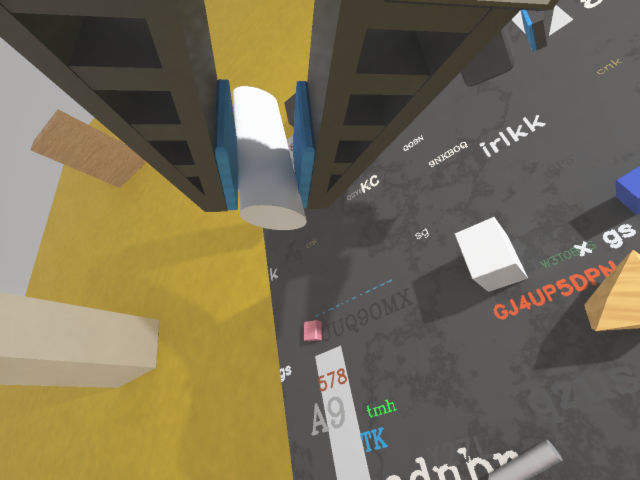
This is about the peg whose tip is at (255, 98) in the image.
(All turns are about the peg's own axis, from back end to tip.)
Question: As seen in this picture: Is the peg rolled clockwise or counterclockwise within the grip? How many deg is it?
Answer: clockwise, 18.4°
